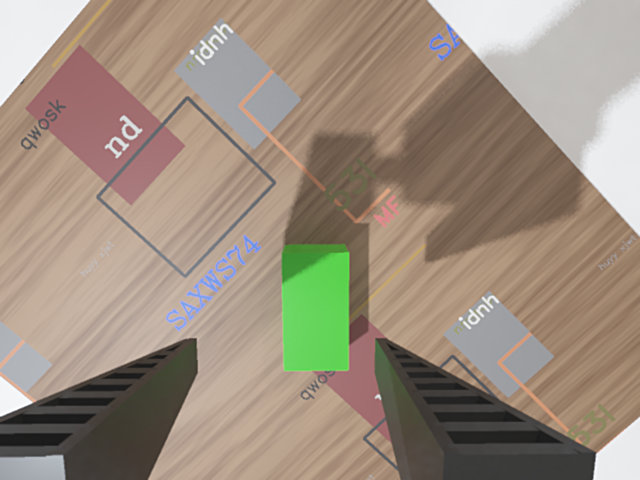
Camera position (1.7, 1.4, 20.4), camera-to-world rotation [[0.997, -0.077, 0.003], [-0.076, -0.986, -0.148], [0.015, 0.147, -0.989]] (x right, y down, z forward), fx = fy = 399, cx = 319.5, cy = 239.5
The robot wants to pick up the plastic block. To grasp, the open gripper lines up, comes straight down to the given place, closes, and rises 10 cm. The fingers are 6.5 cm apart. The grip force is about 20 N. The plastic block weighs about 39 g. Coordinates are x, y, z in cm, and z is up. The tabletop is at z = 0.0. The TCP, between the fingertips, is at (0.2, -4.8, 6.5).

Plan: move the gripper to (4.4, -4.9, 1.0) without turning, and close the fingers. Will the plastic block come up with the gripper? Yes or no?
No

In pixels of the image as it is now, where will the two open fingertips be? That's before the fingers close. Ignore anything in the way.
(311, 303) and (440, 303)

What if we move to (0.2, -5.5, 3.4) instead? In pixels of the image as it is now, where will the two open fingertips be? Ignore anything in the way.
(219, 339) and (365, 338)

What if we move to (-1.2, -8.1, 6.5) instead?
(170, 439) and (342, 438)
